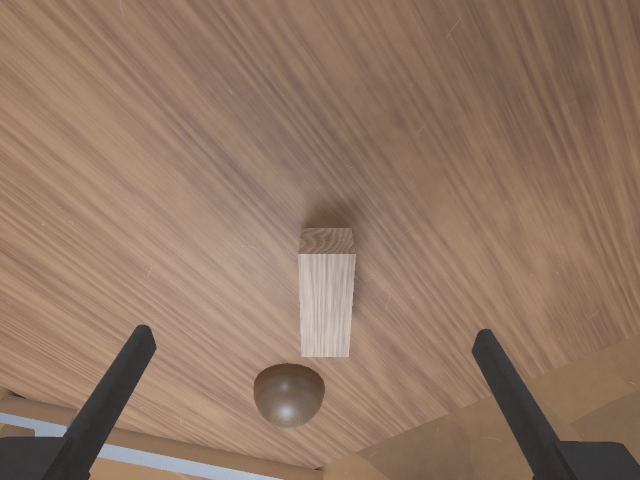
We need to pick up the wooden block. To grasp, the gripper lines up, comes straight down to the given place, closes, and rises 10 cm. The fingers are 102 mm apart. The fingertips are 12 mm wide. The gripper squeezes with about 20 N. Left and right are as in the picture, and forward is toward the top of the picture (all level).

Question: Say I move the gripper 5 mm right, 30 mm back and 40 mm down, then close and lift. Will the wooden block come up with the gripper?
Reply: Yes

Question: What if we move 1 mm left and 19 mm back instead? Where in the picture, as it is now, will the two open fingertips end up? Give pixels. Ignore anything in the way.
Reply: [164, 376] and [457, 379]

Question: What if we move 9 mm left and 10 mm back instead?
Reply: [136, 359] and [441, 362]
